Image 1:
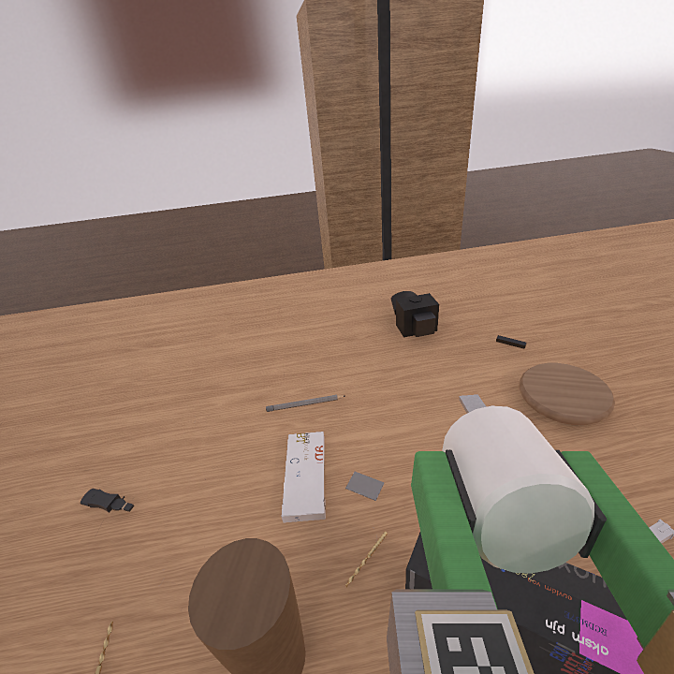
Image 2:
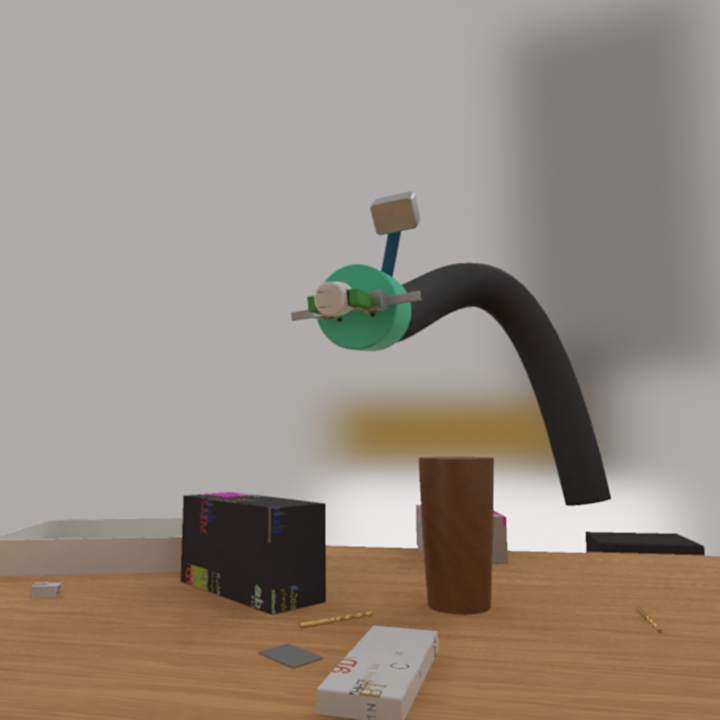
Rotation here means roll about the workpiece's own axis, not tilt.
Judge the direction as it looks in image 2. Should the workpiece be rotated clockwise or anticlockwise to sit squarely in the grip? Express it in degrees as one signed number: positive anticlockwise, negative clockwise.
5
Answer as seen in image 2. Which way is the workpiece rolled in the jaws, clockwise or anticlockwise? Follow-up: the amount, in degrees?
5° clockwise
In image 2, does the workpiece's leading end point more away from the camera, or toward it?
Toward
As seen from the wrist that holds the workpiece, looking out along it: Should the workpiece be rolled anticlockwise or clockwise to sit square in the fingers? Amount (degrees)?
5° clockwise
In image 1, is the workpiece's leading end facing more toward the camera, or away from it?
Away
